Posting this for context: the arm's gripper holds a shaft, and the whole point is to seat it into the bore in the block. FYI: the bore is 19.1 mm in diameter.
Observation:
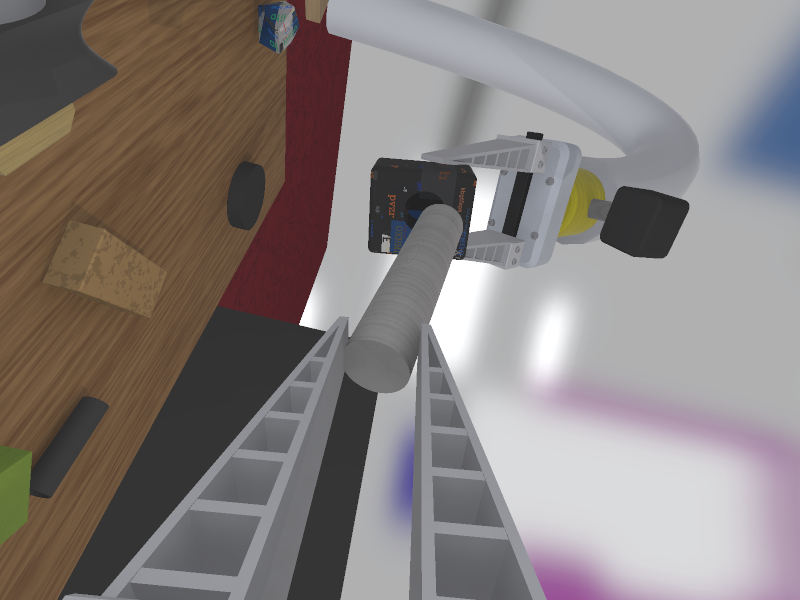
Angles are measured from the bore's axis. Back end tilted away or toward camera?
away
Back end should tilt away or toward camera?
toward
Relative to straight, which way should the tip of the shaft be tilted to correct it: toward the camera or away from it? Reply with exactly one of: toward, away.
away
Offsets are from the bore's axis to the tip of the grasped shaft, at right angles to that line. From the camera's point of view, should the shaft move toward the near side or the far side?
Toward the near side.
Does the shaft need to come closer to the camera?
Yes.
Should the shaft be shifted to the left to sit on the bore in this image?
Yes
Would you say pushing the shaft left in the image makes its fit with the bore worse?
No
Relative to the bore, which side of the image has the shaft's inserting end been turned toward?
Right
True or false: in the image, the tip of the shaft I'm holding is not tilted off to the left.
True
